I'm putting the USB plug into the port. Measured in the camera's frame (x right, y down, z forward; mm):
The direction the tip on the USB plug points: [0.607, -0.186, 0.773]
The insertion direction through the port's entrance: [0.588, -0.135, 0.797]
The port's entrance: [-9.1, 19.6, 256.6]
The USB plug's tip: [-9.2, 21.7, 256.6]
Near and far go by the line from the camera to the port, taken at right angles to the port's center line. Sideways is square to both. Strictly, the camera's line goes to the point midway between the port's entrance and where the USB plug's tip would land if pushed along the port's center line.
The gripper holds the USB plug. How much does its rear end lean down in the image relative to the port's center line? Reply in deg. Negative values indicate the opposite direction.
2
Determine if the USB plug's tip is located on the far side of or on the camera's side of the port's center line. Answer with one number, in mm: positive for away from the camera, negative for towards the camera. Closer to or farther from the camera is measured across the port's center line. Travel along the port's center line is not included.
0.6
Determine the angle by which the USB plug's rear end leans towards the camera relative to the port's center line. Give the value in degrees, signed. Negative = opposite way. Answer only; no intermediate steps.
-2
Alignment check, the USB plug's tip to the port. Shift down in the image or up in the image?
up
